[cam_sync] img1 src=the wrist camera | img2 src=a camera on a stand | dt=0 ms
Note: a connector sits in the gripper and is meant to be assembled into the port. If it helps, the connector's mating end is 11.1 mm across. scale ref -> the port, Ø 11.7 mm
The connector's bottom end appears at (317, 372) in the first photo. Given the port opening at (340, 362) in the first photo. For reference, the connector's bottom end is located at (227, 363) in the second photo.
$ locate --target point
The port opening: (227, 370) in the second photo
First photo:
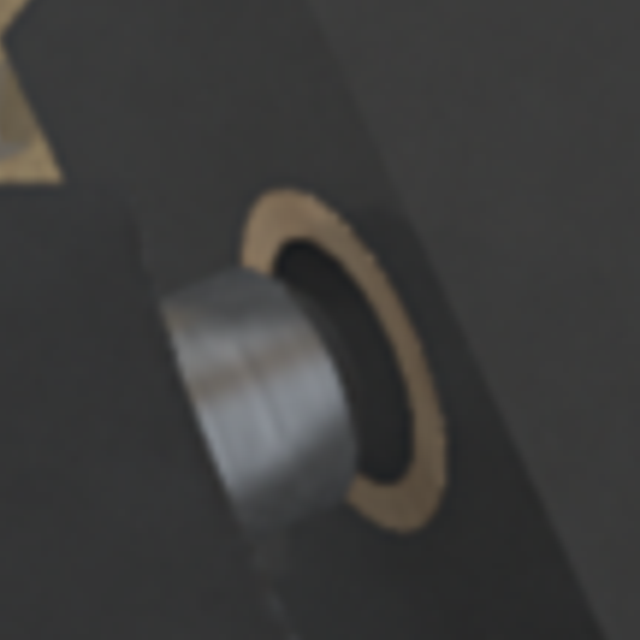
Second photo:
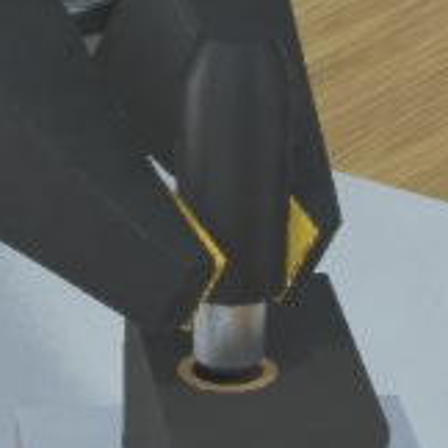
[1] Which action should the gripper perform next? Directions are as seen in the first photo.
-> It's lined up and straight, so slide it straight in.
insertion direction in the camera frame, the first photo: [0.87, -0.39, 0.31]
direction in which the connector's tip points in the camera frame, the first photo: [0.87, -0.38, 0.31]
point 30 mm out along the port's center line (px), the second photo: (232, 195)
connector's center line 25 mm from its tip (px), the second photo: (232, 217)
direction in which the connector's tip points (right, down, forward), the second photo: [-0.09, 0.90, 0.42]
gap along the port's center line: 1 mm
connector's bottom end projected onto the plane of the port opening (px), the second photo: (227, 370)
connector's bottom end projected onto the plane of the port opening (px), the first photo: (340, 362)
